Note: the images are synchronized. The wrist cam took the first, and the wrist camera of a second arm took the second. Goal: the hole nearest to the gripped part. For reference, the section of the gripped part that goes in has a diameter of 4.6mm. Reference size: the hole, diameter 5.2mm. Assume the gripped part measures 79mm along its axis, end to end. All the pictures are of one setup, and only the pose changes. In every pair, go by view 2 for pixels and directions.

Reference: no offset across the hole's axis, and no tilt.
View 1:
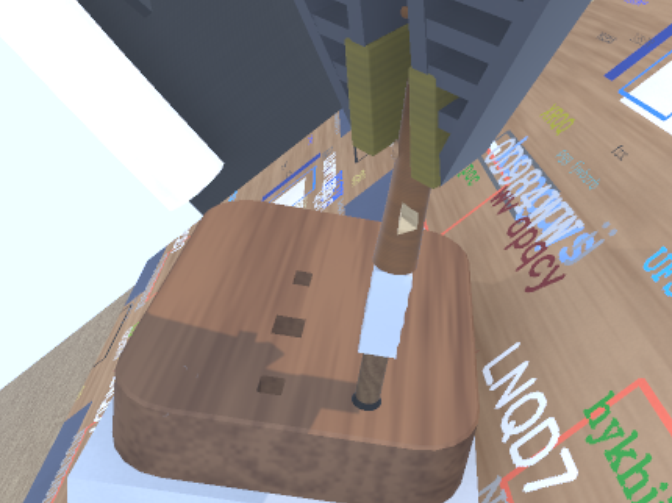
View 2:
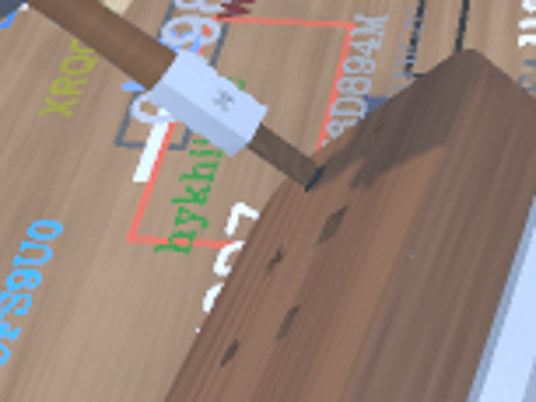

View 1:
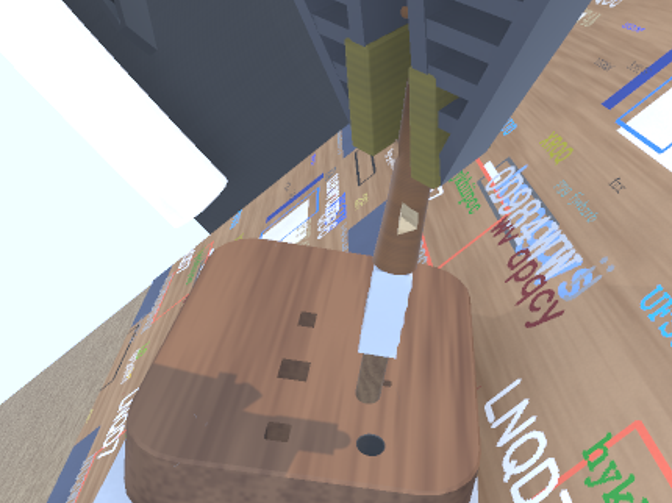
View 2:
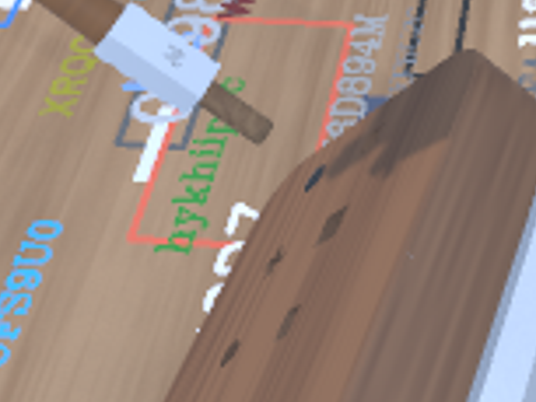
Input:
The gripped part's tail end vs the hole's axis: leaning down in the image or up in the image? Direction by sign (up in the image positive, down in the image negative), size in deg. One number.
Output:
0
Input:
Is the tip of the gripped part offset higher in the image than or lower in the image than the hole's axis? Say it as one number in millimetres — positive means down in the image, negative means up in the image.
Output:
-1.3

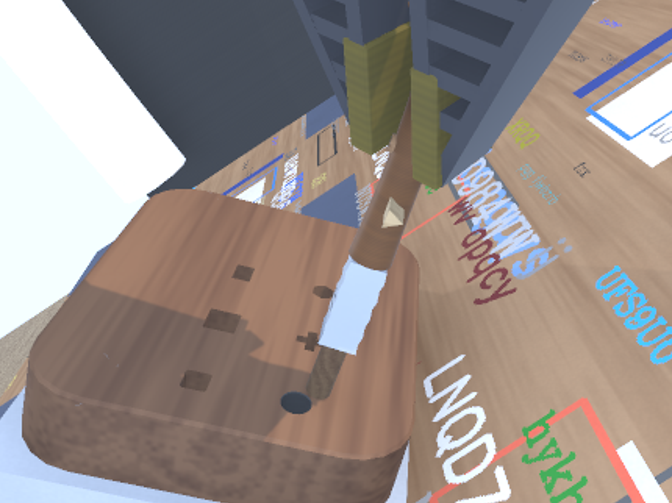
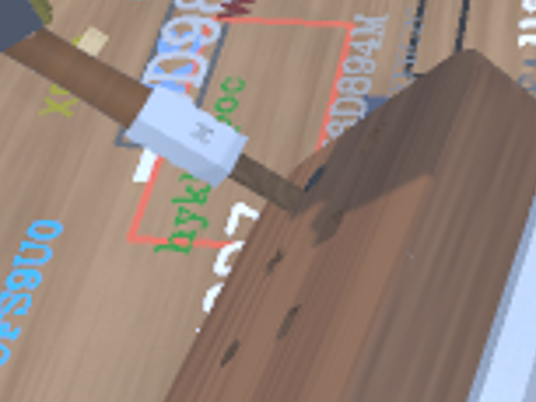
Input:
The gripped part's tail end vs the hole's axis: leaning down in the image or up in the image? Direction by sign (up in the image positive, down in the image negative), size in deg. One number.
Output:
-4
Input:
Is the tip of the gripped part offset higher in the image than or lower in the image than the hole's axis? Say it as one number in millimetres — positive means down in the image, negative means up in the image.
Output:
5.0

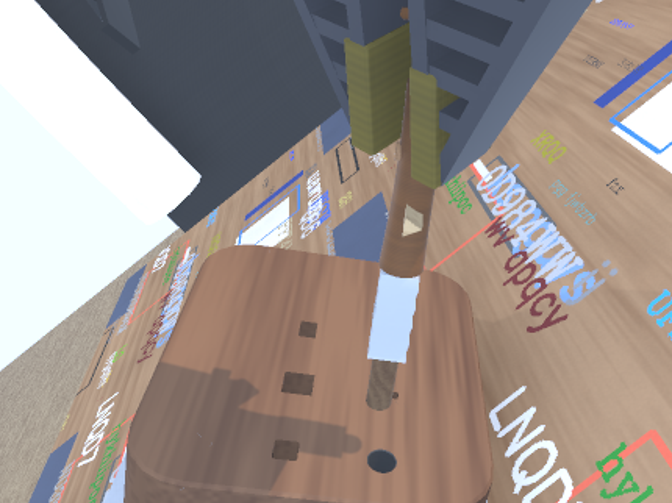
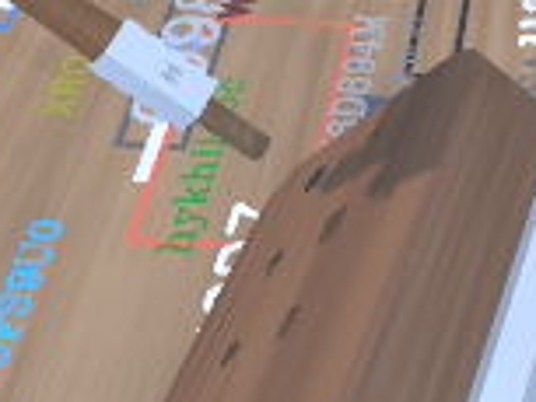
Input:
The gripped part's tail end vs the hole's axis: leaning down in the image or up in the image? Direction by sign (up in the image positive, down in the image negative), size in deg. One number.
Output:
0
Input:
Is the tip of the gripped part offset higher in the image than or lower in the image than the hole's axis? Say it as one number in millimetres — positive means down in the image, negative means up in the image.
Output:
1.1
